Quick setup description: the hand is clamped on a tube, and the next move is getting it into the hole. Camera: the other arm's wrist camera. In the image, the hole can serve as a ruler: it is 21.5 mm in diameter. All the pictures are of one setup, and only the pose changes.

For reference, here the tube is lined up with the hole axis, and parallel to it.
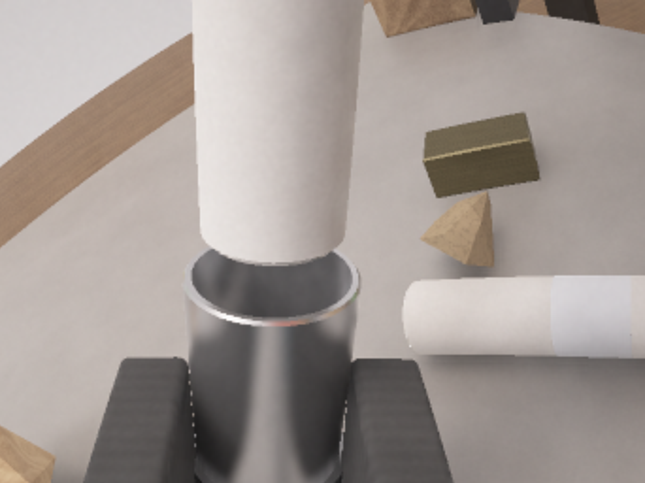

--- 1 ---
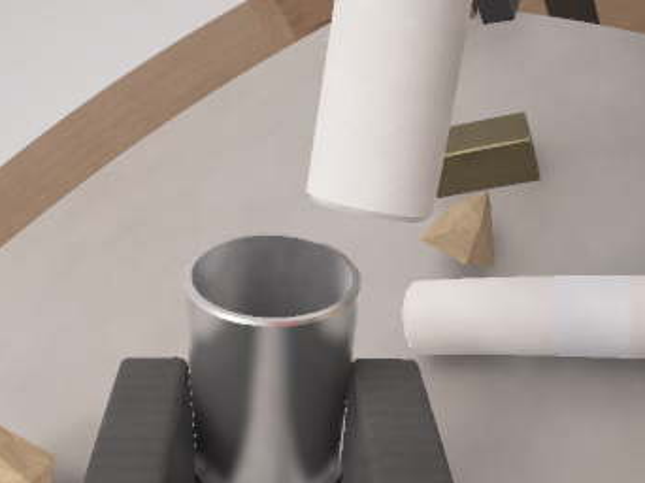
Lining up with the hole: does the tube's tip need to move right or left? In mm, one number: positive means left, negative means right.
12.6

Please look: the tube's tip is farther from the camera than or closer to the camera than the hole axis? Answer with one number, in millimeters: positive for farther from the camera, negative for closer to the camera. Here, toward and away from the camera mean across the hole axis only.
12.2
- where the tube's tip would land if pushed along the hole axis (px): [365, 238]

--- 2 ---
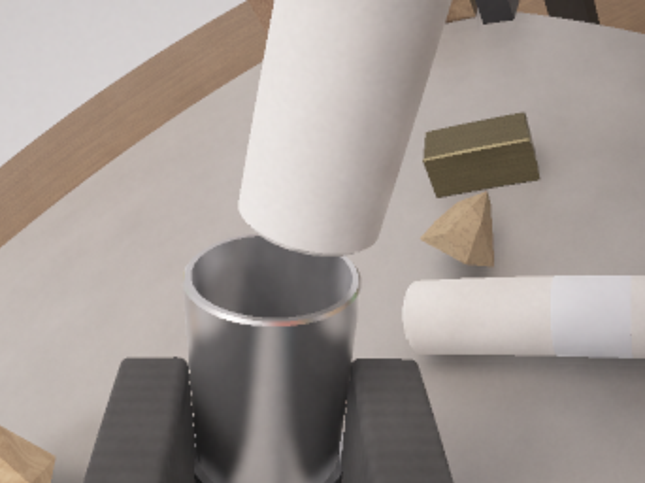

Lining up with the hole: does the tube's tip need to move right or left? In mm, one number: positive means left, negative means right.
4.5

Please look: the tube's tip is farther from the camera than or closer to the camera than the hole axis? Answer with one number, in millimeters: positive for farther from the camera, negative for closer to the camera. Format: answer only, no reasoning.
1.4
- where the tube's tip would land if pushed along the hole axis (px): [305, 268]

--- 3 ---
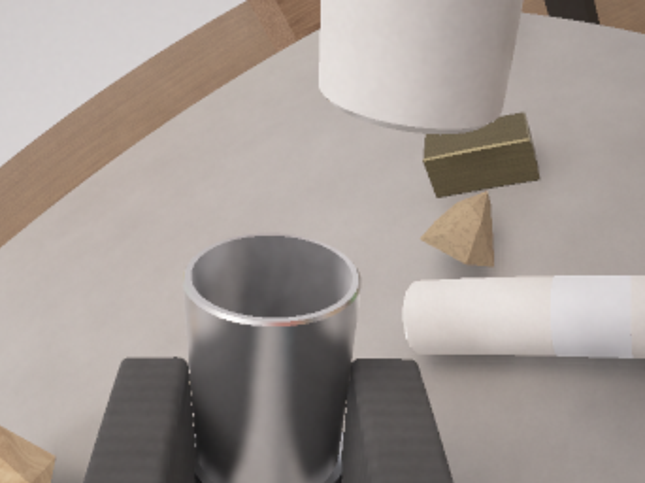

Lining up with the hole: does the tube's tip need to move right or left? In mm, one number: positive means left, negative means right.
14.2

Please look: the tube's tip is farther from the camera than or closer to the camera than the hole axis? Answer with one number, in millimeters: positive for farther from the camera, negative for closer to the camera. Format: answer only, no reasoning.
-8.7
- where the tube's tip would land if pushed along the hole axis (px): [380, 318]

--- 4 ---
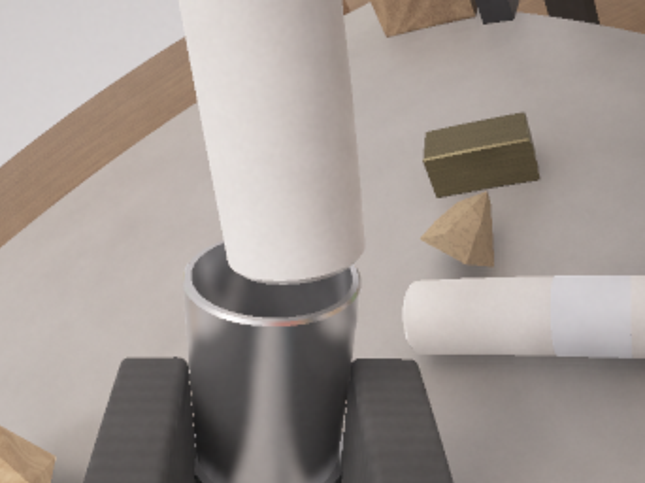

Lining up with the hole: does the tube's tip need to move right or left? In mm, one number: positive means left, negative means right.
3.2

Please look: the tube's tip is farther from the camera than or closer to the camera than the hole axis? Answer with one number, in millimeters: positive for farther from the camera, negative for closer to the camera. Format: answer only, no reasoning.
1.8
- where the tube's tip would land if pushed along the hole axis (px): [296, 266]

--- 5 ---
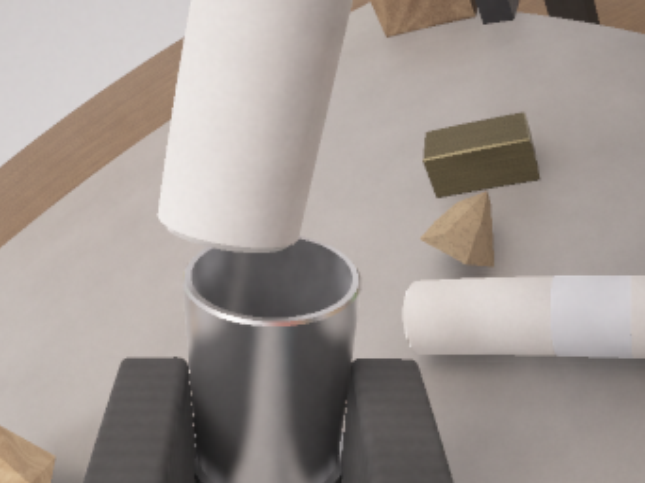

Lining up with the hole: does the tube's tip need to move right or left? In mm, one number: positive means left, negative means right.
-5.8

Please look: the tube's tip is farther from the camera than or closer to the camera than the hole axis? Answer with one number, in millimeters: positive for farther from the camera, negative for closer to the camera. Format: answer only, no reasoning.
1.0
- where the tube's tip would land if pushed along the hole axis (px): [228, 268]

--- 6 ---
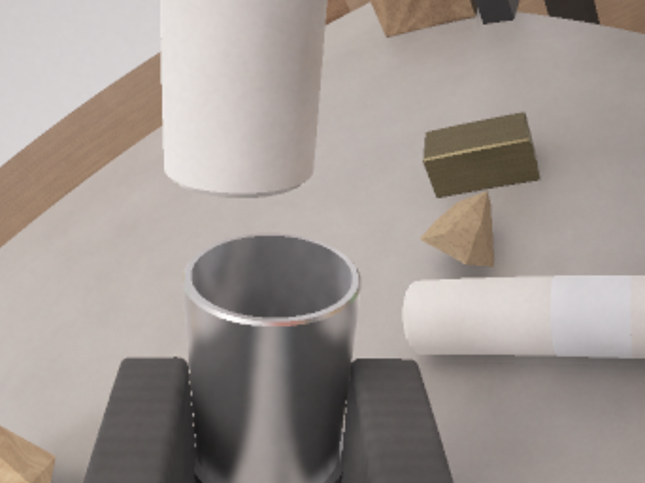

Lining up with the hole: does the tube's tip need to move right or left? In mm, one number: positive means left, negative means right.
-4.3

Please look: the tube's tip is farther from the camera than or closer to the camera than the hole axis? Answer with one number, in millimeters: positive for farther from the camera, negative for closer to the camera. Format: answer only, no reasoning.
1.9
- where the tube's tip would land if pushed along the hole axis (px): [239, 265]

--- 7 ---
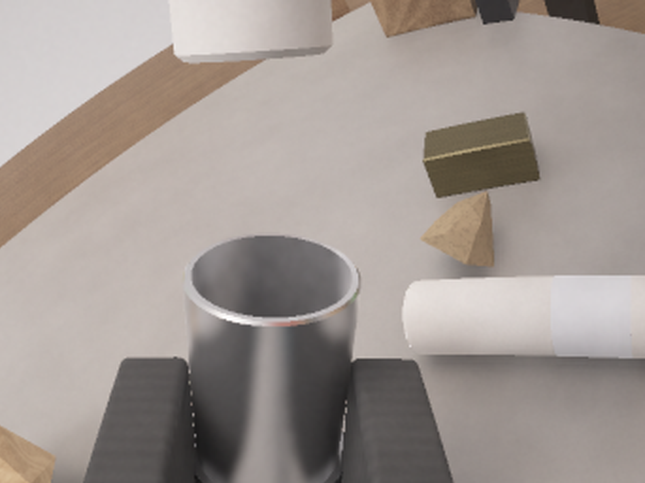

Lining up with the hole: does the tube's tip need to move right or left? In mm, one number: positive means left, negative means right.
-2.6

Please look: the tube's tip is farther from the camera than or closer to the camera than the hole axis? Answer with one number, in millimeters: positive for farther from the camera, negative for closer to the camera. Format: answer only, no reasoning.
3.8
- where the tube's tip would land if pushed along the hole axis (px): [253, 258]
